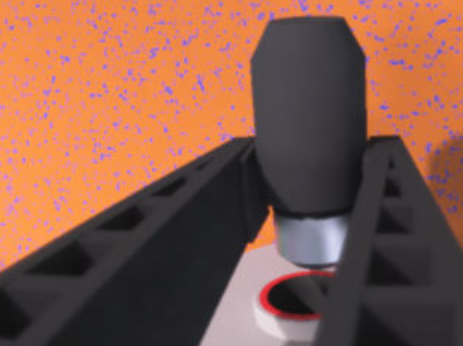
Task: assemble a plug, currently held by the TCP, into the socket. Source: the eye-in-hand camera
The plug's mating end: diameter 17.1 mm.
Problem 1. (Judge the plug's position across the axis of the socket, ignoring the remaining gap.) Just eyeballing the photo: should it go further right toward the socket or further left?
It should go further left.

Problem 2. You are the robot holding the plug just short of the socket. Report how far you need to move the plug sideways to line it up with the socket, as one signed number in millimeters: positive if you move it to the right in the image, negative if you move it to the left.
-3 mm

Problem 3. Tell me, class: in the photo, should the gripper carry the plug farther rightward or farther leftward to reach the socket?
It should carry it farther leftward.

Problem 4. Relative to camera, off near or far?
Near

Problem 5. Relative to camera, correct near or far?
Far

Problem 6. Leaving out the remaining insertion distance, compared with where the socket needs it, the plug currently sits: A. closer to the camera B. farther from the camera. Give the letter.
A
